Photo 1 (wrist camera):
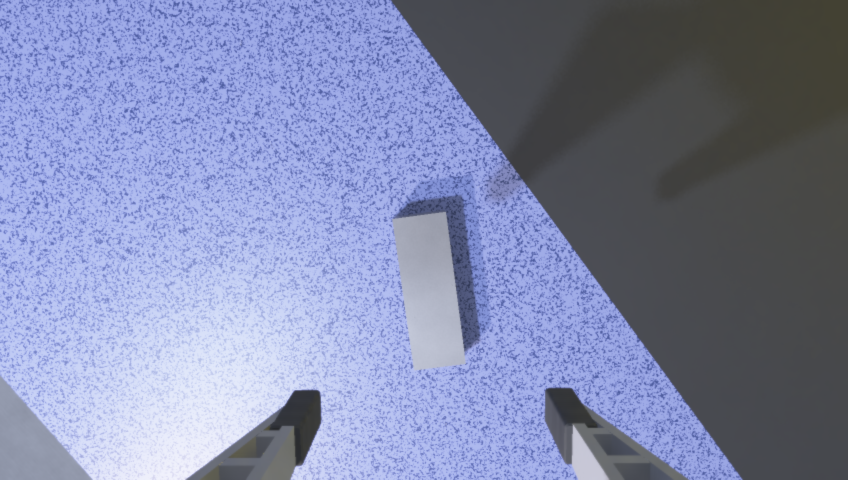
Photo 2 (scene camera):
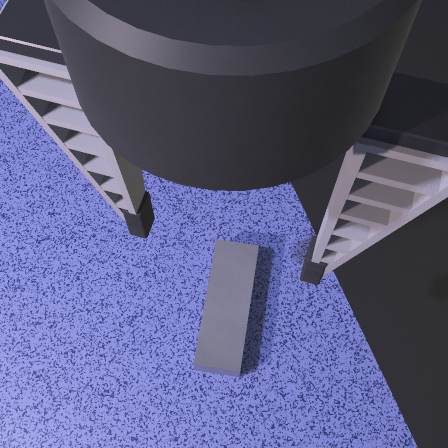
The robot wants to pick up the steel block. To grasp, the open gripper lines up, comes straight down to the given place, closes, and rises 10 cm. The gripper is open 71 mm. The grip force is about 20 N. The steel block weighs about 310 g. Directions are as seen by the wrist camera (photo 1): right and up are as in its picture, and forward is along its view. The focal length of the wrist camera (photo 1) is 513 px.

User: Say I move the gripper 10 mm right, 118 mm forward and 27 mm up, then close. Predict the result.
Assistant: It's held firmly, and lifts cleanly.

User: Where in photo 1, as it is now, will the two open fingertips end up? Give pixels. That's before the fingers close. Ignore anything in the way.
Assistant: (383, 287) and (512, 286)

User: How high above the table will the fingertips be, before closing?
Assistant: 9 mm
